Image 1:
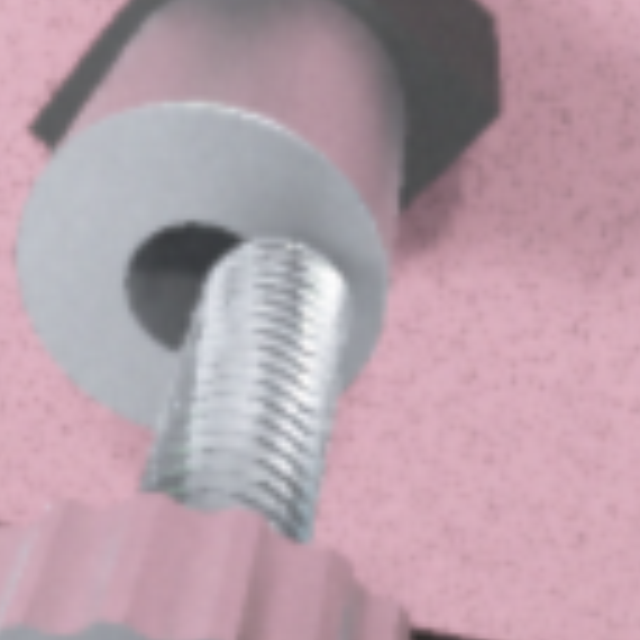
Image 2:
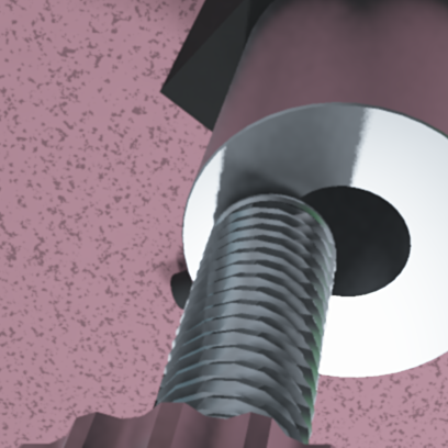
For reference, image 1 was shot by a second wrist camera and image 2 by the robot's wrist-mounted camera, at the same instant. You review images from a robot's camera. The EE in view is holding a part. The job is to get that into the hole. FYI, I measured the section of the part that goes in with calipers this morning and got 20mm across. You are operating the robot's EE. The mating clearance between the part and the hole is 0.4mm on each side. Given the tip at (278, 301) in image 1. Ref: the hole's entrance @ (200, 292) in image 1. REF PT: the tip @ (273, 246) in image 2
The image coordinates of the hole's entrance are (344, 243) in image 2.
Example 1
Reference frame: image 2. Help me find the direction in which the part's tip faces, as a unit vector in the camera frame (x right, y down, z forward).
[-0.01, -0.43, 0.90]
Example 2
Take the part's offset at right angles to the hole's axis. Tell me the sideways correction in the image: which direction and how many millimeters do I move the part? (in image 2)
Right, 10.7 mm
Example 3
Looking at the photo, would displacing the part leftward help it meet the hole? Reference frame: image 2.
No
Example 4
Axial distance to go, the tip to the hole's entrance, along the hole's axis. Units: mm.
1.6 mm
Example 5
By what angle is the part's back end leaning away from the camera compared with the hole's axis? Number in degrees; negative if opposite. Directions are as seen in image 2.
-3
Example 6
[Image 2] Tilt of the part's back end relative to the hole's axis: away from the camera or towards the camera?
towards
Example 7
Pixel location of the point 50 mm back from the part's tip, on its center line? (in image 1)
(213, 563)
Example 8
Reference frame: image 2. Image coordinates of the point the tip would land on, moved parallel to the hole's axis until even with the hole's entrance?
(274, 241)
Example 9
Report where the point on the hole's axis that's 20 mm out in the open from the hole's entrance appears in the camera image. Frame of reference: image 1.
(171, 373)
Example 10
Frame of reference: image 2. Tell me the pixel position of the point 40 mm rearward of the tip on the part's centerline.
(233, 416)
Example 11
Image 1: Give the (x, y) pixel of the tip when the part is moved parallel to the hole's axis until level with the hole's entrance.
(279, 295)
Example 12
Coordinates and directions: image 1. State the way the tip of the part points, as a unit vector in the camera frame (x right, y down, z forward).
[0.02, -0.47, 0.88]
